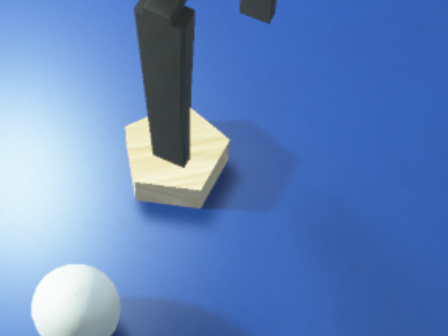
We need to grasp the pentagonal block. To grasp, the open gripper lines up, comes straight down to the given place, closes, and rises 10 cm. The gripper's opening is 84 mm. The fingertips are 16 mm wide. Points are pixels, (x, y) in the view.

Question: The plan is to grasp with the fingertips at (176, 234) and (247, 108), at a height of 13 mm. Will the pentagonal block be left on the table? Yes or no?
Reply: No
